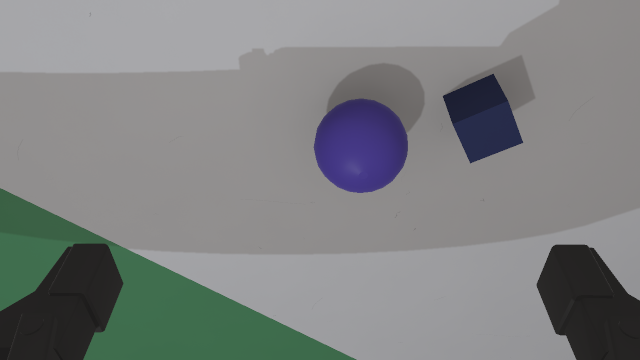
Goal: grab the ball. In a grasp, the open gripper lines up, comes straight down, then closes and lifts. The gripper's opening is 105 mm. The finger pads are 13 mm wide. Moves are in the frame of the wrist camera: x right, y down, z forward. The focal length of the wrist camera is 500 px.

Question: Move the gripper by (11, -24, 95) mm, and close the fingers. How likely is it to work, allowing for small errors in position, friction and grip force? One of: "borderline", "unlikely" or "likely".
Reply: unlikely

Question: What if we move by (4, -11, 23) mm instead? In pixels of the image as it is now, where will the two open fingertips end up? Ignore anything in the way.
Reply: (163, 212) and (522, 212)

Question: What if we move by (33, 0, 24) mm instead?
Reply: (261, 250) and (618, 251)

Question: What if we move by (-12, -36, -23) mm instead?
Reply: (12, 105) and (536, 104)

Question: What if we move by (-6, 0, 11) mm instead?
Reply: (112, 257) and (503, 258)

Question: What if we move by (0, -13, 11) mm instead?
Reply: (133, 207) and (524, 208)

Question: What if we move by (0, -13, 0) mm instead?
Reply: (116, 210) and (542, 211)

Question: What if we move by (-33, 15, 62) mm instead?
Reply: (97, 276) and (379, 277)
